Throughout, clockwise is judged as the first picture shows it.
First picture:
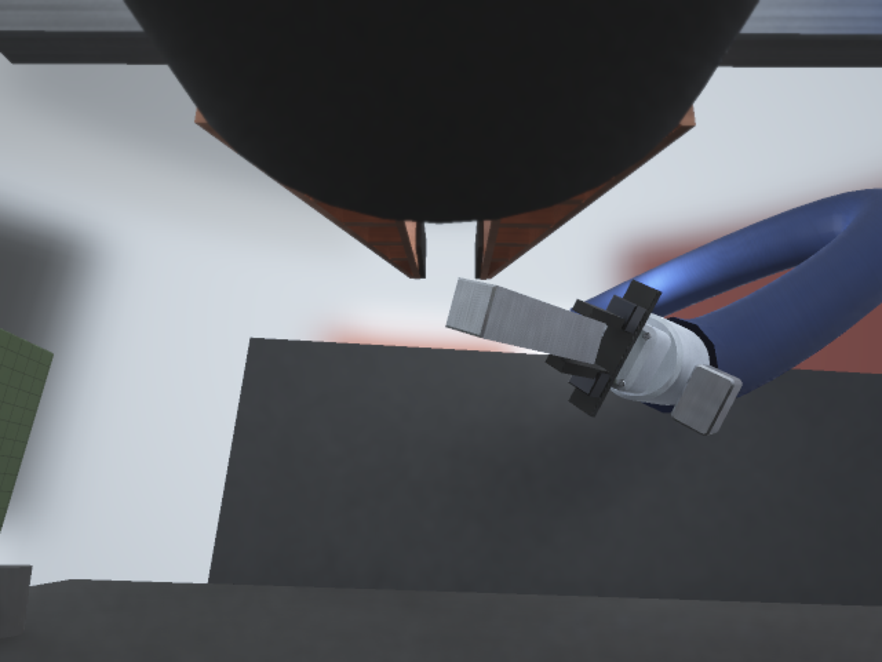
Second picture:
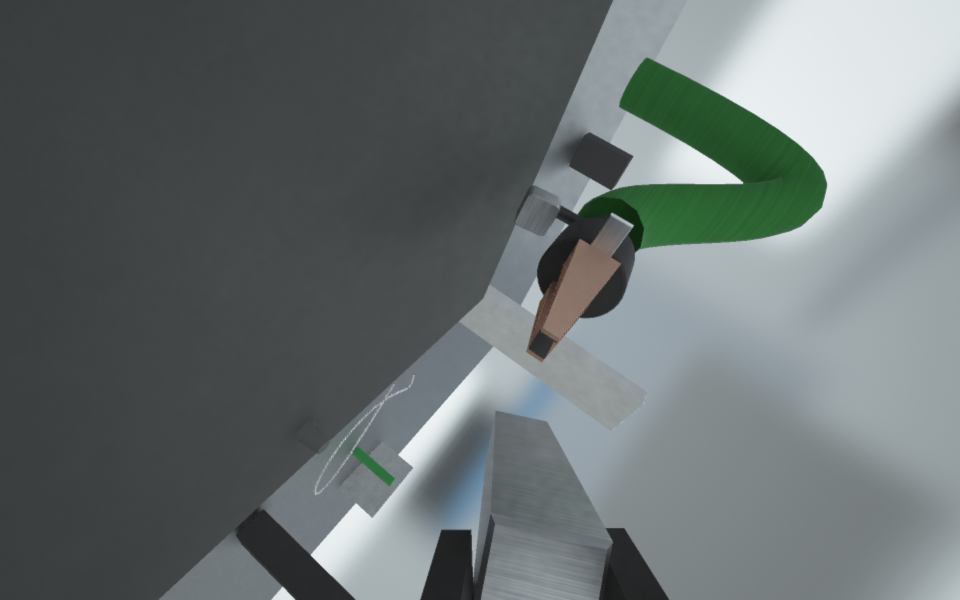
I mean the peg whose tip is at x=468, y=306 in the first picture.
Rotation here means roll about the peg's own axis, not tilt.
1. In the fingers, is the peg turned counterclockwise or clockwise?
Counterclockwise
